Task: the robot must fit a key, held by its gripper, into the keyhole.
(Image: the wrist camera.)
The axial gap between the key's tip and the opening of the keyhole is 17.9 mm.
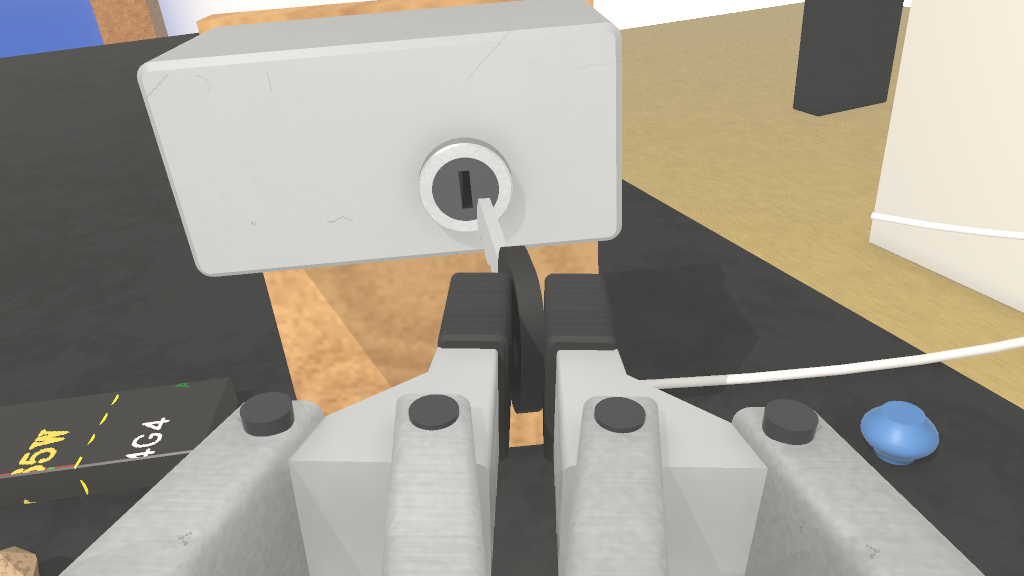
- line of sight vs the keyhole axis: 20°

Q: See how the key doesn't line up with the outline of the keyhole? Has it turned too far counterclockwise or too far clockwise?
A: clockwise

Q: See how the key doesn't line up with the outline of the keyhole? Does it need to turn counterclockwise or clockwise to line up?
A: counterclockwise
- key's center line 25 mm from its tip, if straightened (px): (486, 272)
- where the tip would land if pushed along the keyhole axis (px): (480, 181)

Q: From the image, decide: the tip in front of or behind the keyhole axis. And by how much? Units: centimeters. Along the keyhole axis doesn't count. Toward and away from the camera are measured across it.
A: in front, 0.19 cm
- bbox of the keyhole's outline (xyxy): [458, 170, 473, 208]
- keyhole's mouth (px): (465, 189)
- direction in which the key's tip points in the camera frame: [-0.16, -0.47, 0.87]
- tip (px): (482, 213)
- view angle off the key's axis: 23°
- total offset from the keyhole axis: 0.37 cm
